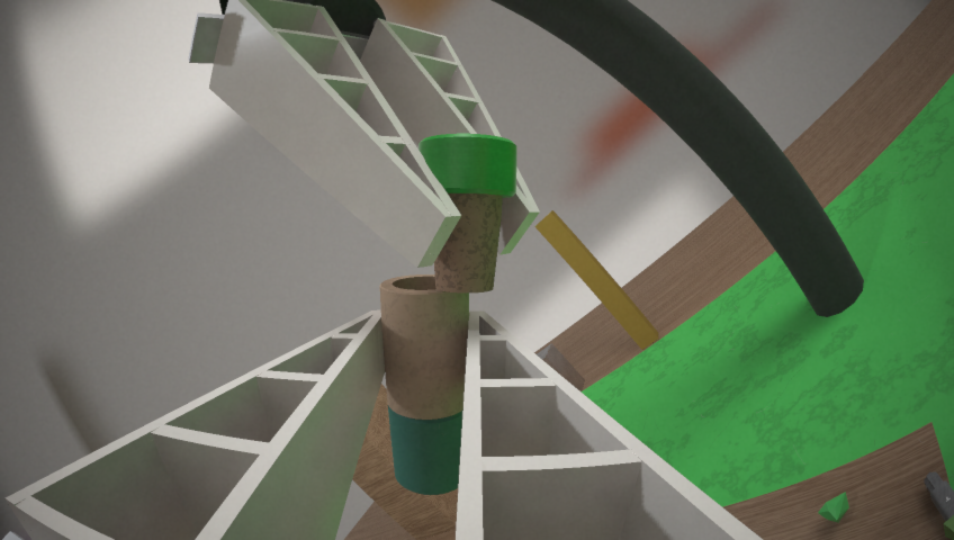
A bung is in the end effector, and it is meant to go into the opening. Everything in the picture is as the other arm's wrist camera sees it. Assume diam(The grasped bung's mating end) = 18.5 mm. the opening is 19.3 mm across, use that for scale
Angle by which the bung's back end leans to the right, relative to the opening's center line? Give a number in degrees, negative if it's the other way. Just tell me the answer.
2
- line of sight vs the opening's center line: 78 degrees
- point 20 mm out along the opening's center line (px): (423, 215)
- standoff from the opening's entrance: 1.4 mm
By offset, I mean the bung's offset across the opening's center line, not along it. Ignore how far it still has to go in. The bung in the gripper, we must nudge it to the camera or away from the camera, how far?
Away from the camera, 14.4 mm.
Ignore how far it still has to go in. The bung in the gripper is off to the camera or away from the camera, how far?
To the camera, 14.4 mm.
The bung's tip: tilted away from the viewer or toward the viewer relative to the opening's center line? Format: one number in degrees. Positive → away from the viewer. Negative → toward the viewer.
-4
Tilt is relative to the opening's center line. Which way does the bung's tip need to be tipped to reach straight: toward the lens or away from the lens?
Away from the lens, by 4°.
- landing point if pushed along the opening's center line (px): (464, 293)
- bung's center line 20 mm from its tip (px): (466, 212)
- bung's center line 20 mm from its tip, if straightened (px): (464, 212)
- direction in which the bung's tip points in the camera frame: [-0.02, 0.99, 0.12]
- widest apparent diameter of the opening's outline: 64 px
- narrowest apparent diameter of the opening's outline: 14 px
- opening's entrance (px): (424, 282)
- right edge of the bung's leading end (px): (493, 288)
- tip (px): (464, 288)
